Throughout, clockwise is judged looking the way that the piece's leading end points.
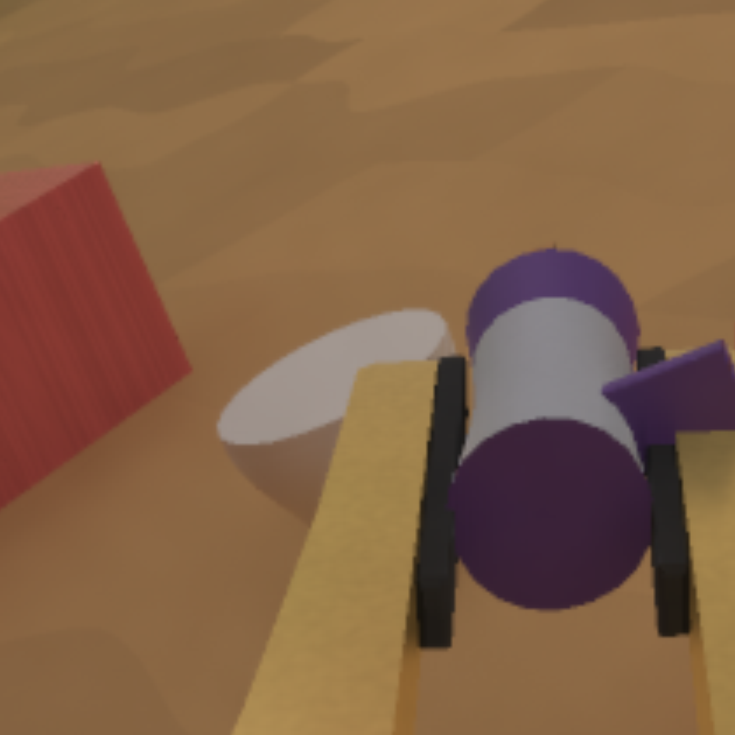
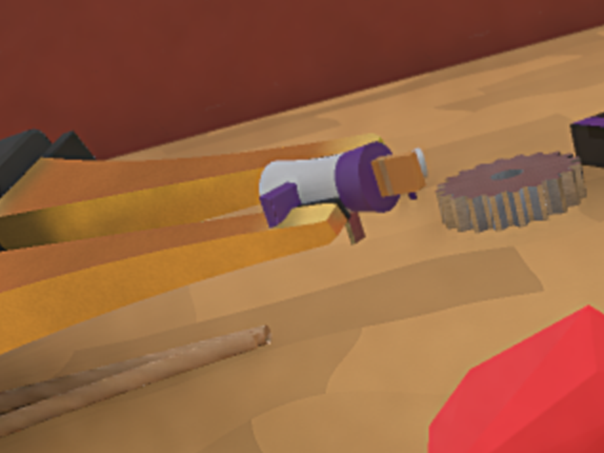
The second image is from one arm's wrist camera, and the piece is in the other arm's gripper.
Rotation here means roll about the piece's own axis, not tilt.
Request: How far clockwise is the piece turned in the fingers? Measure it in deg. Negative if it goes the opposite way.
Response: -20.3
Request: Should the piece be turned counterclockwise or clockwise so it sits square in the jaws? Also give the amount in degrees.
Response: Clockwise, 20.3°
